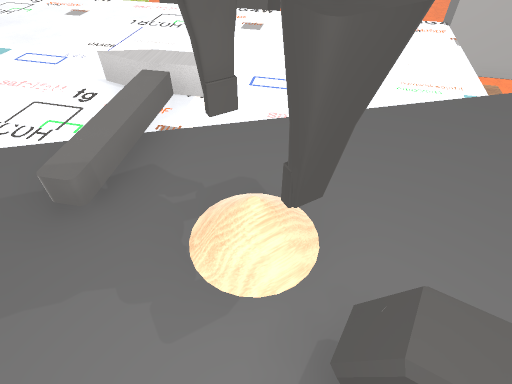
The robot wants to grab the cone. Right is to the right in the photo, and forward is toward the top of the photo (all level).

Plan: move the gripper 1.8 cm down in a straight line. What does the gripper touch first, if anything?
Nothing
